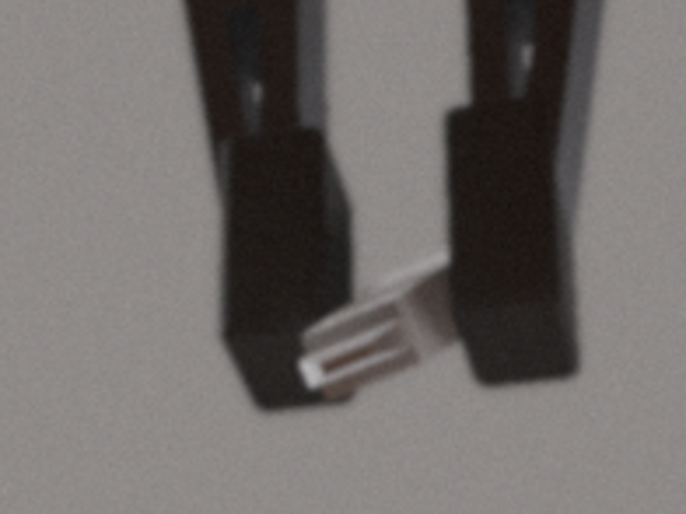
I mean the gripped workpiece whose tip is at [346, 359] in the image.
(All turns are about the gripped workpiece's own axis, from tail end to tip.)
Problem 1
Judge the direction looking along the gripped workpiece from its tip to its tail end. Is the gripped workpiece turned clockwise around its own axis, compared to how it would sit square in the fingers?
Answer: No
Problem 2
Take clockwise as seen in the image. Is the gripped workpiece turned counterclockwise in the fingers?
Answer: Yes
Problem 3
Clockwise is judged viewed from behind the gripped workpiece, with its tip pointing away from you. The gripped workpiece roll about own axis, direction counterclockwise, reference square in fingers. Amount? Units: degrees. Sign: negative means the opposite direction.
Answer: -16
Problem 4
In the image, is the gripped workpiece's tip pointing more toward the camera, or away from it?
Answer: Toward
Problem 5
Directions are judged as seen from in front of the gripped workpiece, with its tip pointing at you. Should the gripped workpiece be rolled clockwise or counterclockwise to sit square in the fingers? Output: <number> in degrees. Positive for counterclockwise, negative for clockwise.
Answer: -16
